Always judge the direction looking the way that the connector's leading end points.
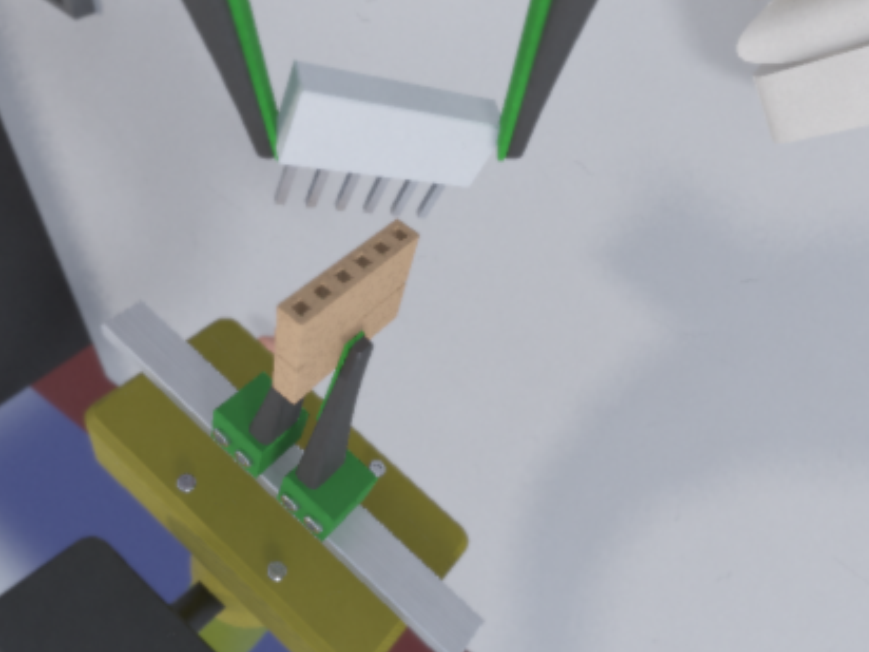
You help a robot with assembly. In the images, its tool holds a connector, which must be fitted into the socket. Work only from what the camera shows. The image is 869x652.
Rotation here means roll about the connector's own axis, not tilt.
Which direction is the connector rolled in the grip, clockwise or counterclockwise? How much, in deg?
13.2° counterclockwise
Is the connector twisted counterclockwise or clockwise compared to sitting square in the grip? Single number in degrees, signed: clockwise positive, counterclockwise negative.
-13.2
